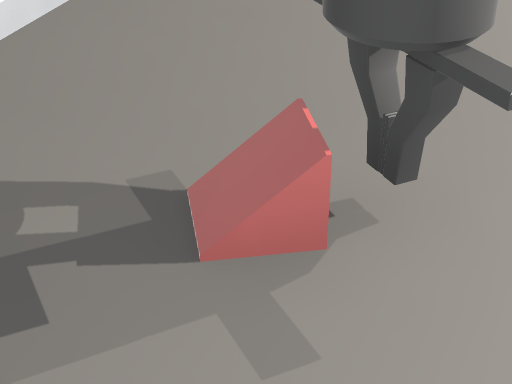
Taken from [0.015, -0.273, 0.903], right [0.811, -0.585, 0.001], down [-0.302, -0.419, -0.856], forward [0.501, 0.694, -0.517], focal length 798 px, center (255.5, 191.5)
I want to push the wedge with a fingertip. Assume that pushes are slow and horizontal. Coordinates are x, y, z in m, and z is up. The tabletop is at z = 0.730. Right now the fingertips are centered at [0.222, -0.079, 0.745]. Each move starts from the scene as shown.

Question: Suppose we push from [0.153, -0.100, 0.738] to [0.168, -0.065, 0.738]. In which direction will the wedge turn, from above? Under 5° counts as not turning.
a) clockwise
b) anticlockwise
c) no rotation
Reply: a

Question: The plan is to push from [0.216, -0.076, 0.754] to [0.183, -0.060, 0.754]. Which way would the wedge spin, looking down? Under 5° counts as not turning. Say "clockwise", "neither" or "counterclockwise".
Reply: counterclockwise

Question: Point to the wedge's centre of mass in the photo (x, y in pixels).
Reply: [270, 188]

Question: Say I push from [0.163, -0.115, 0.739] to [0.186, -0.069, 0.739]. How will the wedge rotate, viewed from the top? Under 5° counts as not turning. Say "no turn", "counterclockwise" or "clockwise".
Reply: counterclockwise

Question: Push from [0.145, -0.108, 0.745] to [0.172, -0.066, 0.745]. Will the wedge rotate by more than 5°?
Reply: No.

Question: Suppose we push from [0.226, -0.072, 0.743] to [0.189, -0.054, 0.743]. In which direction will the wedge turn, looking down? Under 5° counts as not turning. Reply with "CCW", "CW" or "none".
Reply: CCW

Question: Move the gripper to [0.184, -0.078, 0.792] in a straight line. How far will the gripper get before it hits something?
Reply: All the way

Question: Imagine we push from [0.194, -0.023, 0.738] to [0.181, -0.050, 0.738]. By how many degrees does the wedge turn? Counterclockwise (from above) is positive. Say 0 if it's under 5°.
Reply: 0
